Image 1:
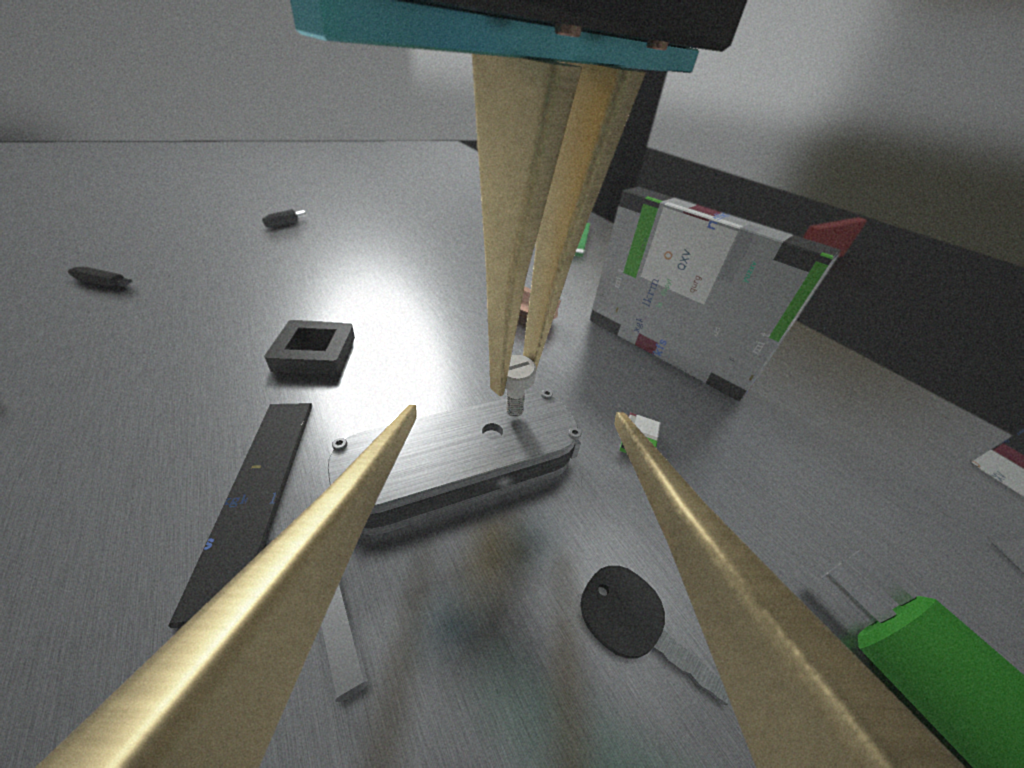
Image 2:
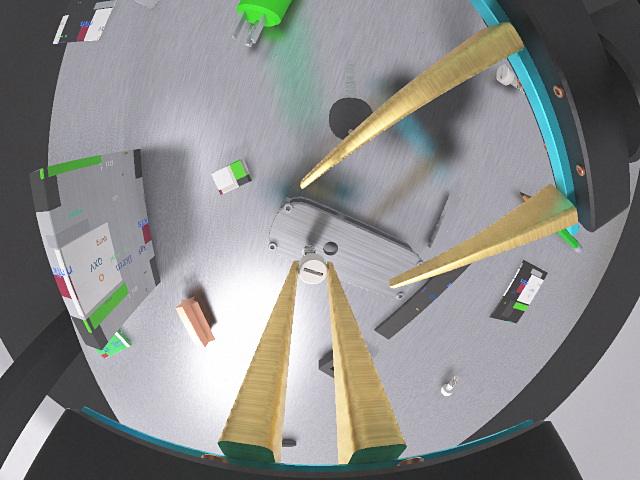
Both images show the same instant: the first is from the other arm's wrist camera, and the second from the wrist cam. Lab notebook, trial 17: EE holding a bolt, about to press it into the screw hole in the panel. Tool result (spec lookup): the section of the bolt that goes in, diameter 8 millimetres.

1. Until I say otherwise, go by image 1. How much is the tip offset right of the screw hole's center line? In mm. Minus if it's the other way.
+8.7
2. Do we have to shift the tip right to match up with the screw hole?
no
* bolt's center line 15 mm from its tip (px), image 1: (516, 387)
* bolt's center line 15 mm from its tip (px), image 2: (311, 261)
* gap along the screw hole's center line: 3.5 mm
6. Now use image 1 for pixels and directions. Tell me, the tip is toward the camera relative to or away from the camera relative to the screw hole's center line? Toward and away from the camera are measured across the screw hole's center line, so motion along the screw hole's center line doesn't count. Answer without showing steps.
away
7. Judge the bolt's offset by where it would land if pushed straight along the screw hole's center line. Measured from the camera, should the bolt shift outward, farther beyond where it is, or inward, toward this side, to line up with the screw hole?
Inward
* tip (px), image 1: (514, 410)
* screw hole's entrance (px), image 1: (492, 430)
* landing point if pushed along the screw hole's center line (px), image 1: (513, 416)
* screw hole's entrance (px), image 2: (330, 248)
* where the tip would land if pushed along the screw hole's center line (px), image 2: (308, 248)
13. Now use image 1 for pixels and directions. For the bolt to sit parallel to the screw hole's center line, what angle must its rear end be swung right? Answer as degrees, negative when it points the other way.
+3
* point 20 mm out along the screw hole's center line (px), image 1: (495, 397)
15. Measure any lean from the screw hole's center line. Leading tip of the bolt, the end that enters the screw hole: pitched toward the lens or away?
Away
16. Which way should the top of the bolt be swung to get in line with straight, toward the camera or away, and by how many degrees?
Away from the camera, 5°
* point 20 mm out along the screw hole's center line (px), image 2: (332, 263)
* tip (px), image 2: (308, 250)
